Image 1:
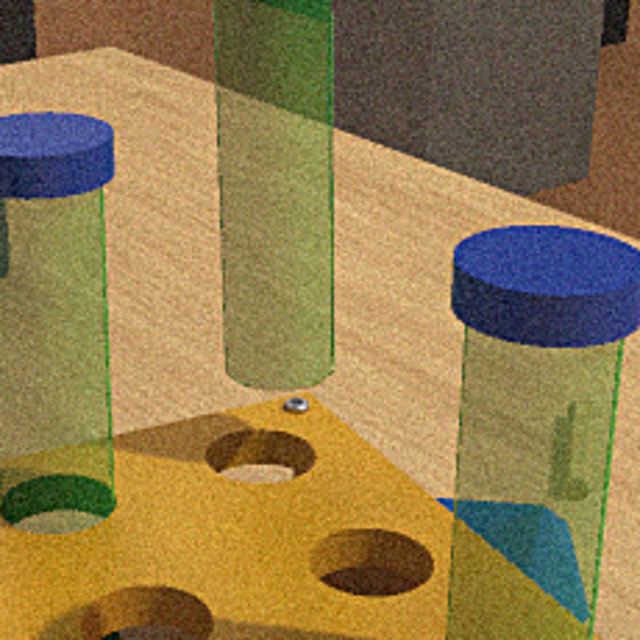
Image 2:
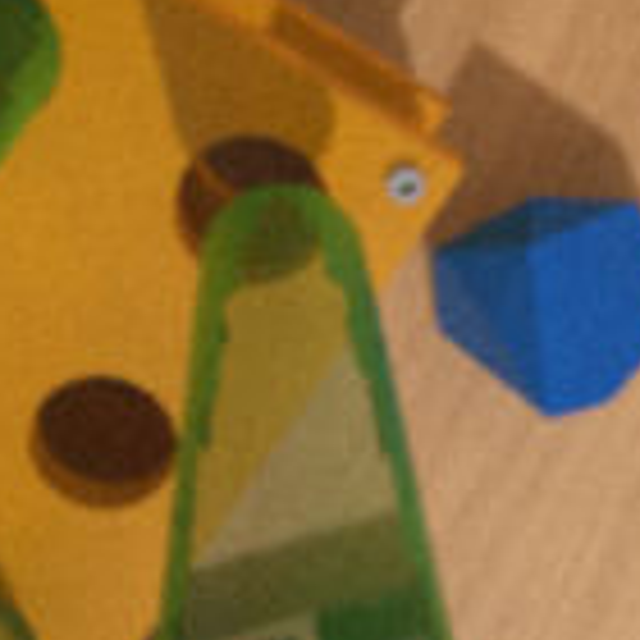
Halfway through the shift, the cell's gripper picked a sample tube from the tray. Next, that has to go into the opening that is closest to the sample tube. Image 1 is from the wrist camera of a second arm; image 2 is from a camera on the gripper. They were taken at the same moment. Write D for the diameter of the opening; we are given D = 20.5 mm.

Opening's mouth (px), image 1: (260, 455)
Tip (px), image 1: (279, 372)
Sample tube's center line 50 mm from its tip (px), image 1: (274, 100)
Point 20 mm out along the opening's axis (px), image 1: (261, 356)
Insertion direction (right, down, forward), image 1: [0.01, 0.92, 0.40]
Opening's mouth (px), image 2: (252, 211)
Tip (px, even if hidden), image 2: (283, 262)
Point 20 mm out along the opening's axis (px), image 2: (243, 265)
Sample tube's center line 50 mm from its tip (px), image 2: (291, 423)
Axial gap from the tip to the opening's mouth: 15.4 mm
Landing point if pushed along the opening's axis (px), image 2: (286, 220)
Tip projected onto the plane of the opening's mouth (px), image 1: (279, 447)

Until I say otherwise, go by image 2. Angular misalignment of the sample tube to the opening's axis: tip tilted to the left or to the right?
Left

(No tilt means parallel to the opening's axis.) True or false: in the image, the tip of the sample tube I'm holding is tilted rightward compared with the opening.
False

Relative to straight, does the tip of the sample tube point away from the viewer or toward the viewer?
away

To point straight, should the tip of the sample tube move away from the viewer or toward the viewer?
toward

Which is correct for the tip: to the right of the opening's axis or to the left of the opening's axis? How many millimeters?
Right, 4.6 mm
